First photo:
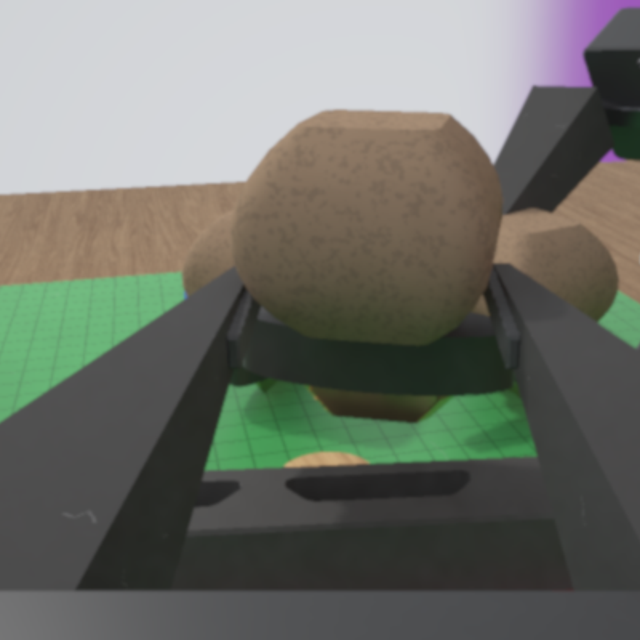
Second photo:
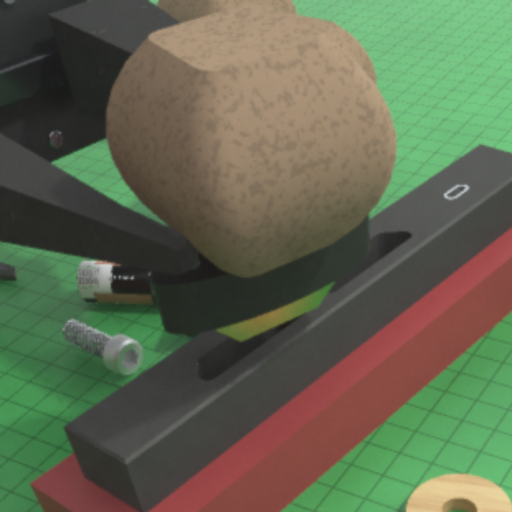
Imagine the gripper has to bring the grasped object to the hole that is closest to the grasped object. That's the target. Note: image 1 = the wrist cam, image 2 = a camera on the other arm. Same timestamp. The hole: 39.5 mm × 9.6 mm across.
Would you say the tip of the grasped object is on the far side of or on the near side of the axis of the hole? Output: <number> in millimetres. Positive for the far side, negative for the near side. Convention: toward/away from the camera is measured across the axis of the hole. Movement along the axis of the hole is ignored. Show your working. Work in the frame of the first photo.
The first photo: lower end at (375, 416), hole at (380, 485)
The second photo: lower end at (276, 321), hole at (248, 338)
Let g be the gap along the axis, d the offset away from the first photo's camera, and s the offset to the right in the first photo
s ≈ -1.1 mm
In the first photo it looks 14.5 mm out along the axis: 0.85 g + 0.52 d = 14.5
In the second photo it looks 3.2 mm out along the axis: 0.83 g - 0.45 d - 0.32 s = 3.2
Solving: g = 9.8 mm, d = 11.8 mm
=> 11.8

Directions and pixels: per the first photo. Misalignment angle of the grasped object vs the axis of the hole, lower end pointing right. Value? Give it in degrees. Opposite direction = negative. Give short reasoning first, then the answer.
Lower end at (375, 416)
50 mm back along its center line: (376, 186)
If it were straight, that would be at (375, 186)
The difference has a component of 1.6 px right
At about 5.08 px/mm, that's 1.6 / 5.08 = 0.3 mm
Its top leans asin(0.3 / 50) = 0° that way
=> 0

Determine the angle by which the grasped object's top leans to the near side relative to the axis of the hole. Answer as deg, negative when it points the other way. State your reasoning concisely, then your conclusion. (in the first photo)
If it were straight, the grasped object would be seen about 63° from end-on
It's seen about 63° from end-on
Its top leans 63 - 63 = 0°
=> 0

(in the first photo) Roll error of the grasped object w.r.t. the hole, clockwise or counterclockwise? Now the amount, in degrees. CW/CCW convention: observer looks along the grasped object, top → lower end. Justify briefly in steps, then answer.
Across its lower end, its midline runs from (324, 411) to (427, 421)
Matched to the hole, that would run from (322, 418) to (427, 414)
So it's rolled about 15° clockwise
=> 15° clockwise

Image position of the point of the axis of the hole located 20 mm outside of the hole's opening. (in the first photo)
(380, 397)

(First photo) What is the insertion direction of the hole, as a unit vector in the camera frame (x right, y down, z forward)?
[0.00, 0.95, 0.32]

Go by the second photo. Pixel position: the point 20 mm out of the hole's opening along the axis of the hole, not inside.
(235, 269)

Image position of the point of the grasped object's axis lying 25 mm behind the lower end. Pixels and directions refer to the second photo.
(262, 225)

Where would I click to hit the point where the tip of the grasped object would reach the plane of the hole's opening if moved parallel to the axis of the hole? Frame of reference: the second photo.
(281, 354)

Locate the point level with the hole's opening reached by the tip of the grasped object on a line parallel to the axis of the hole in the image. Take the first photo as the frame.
(375, 456)
